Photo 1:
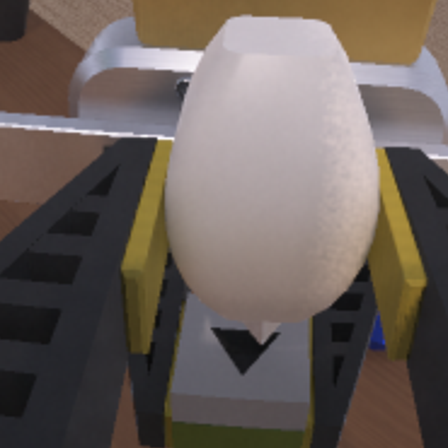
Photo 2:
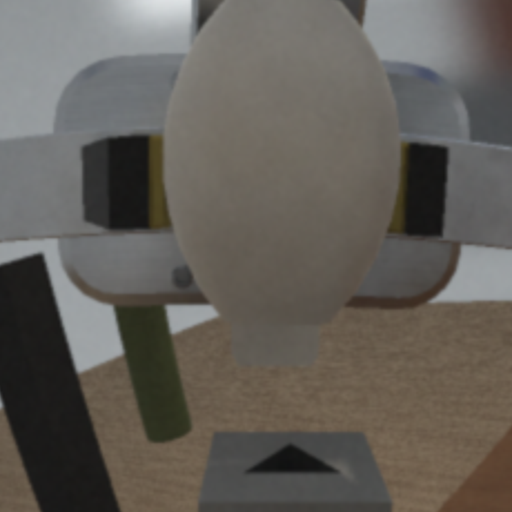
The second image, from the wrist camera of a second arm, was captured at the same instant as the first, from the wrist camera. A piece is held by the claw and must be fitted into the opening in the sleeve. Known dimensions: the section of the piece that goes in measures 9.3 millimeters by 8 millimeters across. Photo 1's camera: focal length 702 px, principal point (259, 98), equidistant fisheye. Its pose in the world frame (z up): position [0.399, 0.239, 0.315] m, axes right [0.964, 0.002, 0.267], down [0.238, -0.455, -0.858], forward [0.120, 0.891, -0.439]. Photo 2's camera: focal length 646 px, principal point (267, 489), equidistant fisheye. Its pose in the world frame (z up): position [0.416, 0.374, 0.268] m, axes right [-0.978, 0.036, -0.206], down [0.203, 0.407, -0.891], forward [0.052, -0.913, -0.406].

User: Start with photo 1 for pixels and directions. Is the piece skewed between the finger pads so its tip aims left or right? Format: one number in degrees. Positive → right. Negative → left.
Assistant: 0
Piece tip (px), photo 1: (261, 321)
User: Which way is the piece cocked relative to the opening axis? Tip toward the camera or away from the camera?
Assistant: Toward
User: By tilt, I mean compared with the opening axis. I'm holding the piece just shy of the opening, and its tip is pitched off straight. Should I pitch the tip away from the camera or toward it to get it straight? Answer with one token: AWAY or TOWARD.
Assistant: AWAY
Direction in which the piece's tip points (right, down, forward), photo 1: [-0.05, 0.91, 0.40]
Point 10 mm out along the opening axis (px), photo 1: (248, 295)
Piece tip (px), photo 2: (274, 360)
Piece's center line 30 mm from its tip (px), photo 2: (280, 86)
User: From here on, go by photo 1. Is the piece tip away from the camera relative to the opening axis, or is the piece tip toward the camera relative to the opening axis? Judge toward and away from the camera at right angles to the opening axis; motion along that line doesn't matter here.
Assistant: Toward
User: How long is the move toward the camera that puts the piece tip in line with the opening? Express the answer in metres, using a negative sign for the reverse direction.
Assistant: -0.0050
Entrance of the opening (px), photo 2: (292, 462)
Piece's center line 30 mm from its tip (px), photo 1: (274, 111)
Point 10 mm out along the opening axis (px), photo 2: (293, 372)
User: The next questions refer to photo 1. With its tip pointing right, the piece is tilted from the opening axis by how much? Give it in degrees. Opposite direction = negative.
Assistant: 1
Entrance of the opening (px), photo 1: (244, 344)
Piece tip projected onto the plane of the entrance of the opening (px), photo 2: (273, 446)
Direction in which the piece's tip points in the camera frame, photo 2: [-0.02, 0.89, 0.46]
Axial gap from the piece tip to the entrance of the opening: 0.0102 m
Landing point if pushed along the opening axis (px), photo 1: (256, 371)
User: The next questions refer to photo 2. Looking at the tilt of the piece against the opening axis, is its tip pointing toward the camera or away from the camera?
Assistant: Away
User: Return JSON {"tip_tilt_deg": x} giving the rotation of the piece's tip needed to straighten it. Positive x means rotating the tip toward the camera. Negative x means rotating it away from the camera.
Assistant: {"tip_tilt_deg": 3}
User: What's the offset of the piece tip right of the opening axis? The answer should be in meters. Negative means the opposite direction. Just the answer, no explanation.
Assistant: -0.0021
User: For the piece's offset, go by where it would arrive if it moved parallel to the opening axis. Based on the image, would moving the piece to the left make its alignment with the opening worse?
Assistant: Yes
